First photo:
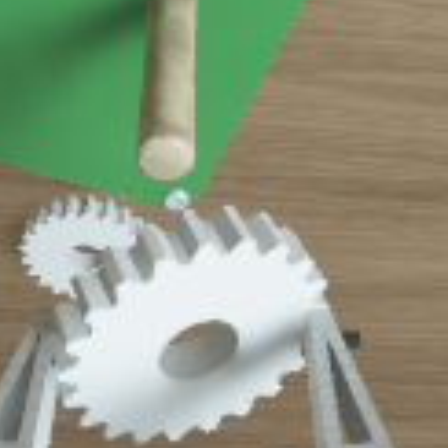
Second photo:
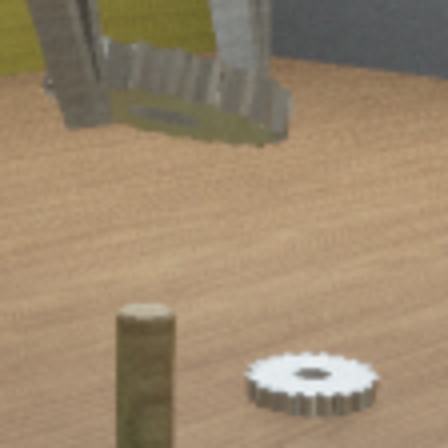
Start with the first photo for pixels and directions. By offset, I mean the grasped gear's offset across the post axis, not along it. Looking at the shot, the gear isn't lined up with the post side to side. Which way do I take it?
Left

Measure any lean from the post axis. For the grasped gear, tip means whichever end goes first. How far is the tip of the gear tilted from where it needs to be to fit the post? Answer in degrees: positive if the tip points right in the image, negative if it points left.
-21°

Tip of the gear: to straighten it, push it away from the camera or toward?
Toward

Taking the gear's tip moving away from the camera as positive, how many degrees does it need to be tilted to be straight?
-5°

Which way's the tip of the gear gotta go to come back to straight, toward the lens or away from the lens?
Toward
